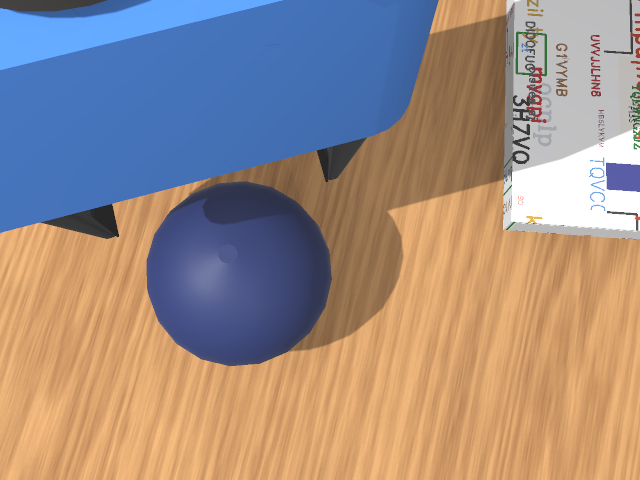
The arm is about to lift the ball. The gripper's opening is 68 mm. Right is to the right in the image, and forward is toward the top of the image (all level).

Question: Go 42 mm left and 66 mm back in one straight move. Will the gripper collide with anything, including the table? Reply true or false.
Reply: true
